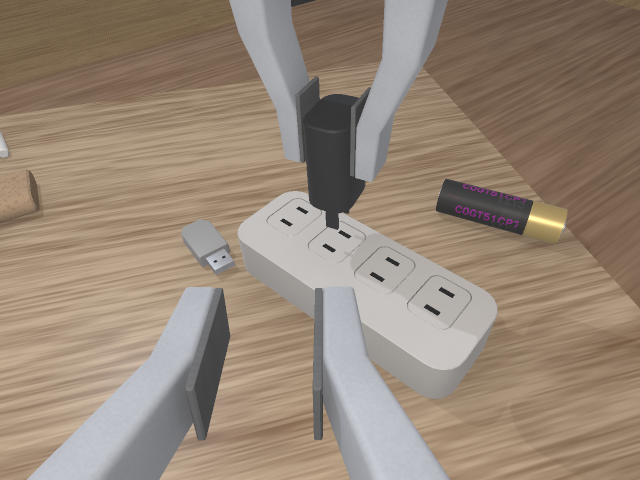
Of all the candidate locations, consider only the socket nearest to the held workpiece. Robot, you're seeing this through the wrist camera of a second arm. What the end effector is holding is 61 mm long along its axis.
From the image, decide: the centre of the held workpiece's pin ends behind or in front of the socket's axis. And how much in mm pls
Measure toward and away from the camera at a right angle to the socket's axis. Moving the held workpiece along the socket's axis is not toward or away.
2 mm behind
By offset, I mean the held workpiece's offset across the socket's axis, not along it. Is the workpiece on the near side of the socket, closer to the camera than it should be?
No
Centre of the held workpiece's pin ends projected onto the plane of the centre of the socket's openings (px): x=338, y=238
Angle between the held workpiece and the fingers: 0.5°
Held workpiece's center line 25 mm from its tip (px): x=337, y=180
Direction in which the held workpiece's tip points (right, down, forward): [0.04, 0.70, 0.71]
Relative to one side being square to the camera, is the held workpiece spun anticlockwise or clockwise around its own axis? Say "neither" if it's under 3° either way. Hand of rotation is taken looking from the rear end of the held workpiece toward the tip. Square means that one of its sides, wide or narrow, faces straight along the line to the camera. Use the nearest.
Clockwise
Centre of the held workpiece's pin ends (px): x=337, y=219
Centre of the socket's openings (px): x=337, y=241
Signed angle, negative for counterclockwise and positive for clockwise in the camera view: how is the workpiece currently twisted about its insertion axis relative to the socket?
-14.5°
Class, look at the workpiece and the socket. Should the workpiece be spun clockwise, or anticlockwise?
clockwise
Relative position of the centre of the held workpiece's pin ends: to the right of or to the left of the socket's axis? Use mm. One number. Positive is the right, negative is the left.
1
